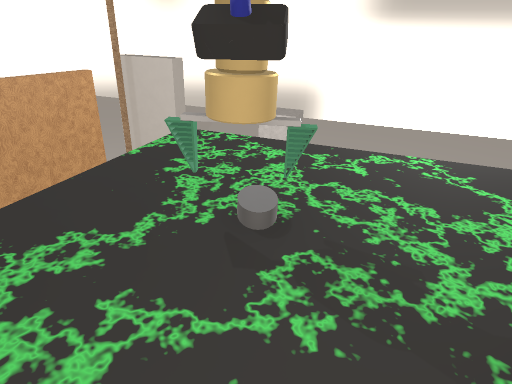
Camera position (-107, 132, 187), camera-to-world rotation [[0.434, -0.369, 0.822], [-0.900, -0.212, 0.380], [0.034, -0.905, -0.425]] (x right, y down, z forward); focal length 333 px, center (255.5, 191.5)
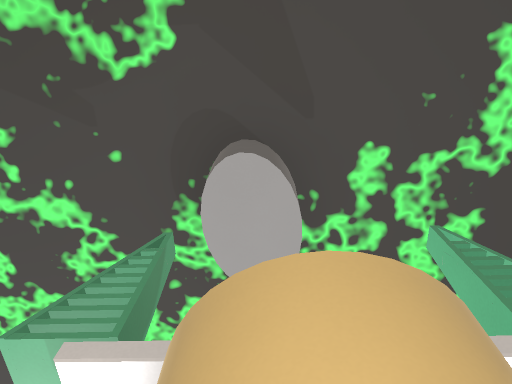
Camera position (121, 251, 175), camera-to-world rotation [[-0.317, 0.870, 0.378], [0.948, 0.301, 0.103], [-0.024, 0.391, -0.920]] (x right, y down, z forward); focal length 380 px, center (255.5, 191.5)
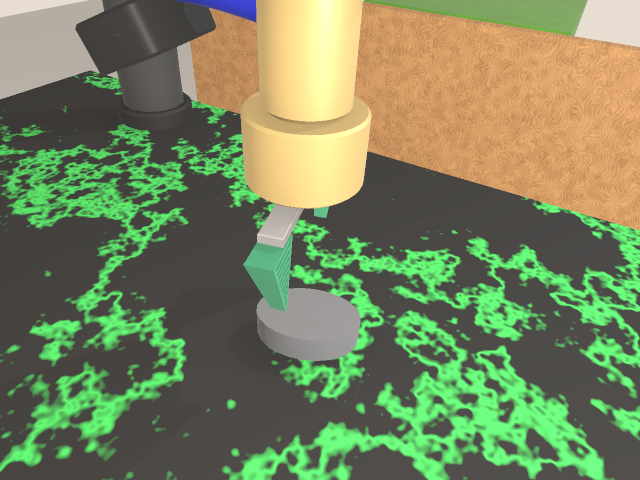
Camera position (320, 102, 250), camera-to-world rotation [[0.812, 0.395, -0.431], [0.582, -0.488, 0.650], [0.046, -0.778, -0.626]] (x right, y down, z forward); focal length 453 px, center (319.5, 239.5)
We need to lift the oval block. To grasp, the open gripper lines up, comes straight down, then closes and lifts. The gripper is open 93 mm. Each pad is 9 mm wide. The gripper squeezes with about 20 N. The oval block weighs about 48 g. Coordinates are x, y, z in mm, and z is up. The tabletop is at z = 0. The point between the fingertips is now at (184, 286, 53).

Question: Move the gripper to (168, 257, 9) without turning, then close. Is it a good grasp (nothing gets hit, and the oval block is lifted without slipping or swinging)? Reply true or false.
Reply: false

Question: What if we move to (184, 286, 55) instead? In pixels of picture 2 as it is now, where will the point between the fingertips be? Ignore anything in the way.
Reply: (299, 242)

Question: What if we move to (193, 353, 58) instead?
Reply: (458, 317)

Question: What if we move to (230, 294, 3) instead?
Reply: (276, 266)
